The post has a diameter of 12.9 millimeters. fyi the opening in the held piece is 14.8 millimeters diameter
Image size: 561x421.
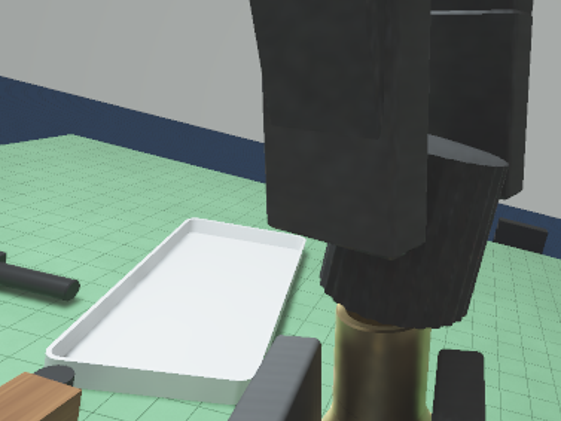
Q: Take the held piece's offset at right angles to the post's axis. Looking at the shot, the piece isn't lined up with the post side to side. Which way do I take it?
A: Left
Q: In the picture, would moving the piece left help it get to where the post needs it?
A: Yes
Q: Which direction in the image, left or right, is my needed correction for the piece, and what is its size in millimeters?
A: Left, 1 mm
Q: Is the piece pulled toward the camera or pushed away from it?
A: pulled
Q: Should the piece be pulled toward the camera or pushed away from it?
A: pushed
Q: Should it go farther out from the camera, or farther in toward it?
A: Farther out from the camera, 3 mm.
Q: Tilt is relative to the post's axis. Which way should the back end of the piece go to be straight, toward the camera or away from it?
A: Toward the camera, by 1.8°.
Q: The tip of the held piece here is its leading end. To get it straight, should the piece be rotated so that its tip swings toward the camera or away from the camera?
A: Away from the camera
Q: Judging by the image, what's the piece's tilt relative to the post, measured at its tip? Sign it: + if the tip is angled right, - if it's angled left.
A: -10.6°
